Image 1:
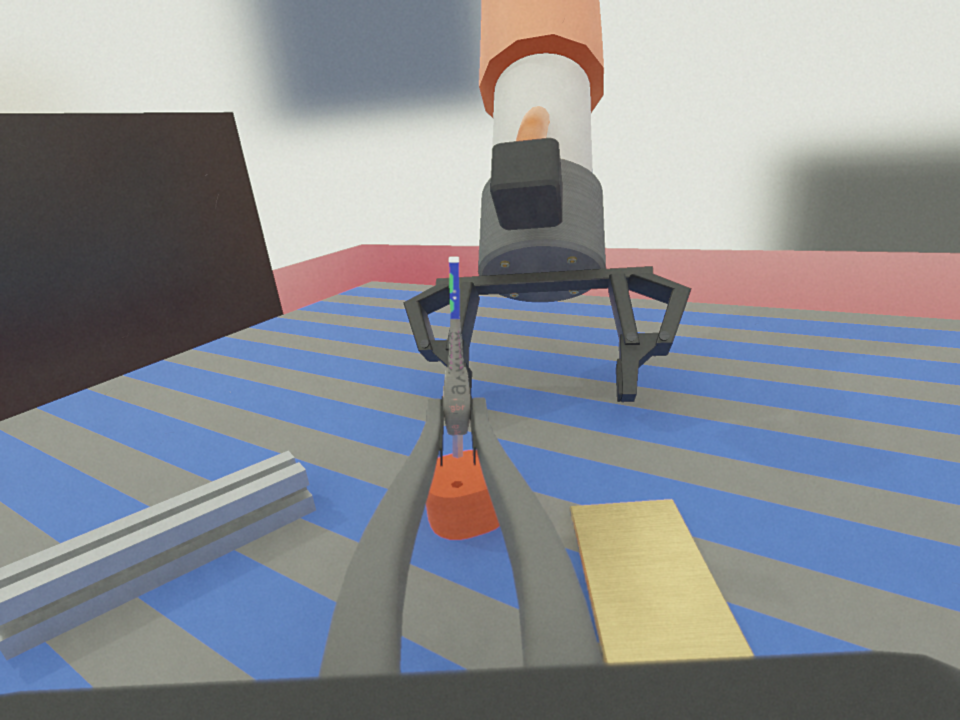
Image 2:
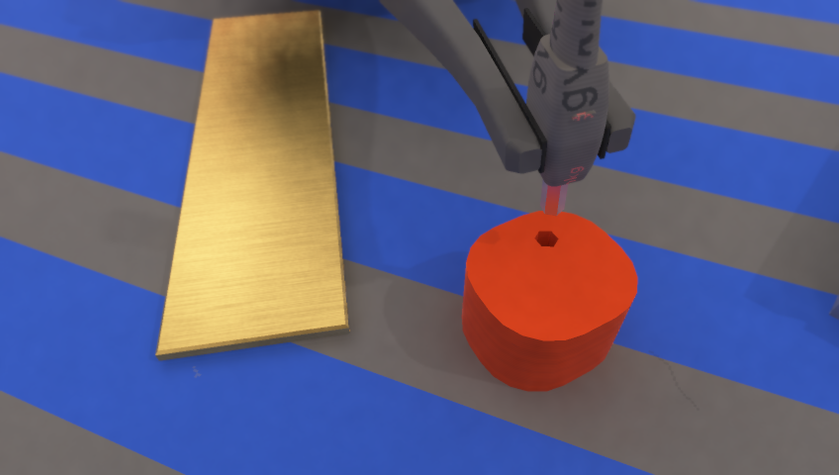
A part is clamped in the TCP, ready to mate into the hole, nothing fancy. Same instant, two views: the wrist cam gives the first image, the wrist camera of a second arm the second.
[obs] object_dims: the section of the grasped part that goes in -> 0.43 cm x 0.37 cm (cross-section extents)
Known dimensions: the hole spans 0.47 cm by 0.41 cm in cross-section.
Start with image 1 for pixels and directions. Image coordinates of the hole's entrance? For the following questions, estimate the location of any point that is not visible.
(457,484)
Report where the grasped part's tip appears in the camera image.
(457,455)
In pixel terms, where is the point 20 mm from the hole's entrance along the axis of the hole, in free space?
(450,436)
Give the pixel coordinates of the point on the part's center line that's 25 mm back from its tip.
(456,392)
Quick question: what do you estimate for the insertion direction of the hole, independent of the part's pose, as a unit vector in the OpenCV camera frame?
[0.09, 0.92, 0.38]
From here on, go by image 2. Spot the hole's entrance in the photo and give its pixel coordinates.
(546,238)
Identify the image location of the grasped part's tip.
(552,207)
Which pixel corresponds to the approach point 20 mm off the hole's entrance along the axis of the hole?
(565,161)
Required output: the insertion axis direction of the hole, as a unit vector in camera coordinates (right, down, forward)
[0.01, 0.67, 0.74]
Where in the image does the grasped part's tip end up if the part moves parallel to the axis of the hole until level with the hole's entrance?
(542,247)
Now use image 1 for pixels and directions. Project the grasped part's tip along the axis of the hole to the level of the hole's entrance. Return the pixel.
(461,480)
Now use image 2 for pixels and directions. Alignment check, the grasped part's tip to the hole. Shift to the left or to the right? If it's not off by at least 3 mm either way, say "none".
none
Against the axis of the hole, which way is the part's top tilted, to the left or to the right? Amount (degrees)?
4 deg left
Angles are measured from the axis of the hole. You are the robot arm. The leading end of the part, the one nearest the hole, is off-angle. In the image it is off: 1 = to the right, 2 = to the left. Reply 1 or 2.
1
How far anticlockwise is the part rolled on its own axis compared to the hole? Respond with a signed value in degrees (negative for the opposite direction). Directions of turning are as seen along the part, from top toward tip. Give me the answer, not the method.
-15
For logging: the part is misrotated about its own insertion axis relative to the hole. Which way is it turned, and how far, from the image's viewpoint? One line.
clockwise 15 degrees
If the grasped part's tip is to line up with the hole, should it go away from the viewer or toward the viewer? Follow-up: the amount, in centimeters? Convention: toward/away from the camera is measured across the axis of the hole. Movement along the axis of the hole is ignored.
0.24 cm away
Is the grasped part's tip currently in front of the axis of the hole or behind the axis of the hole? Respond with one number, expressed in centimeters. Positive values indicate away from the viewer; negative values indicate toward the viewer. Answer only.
-0.24
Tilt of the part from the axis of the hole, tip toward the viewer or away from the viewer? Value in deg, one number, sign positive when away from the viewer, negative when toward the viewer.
+4
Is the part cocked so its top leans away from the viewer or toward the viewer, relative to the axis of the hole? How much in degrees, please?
4 deg toward
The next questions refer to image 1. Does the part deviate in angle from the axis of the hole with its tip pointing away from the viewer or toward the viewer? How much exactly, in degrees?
1 deg toward
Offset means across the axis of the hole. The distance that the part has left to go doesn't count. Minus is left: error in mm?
1.7 mm
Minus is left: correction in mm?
-1.7 mm
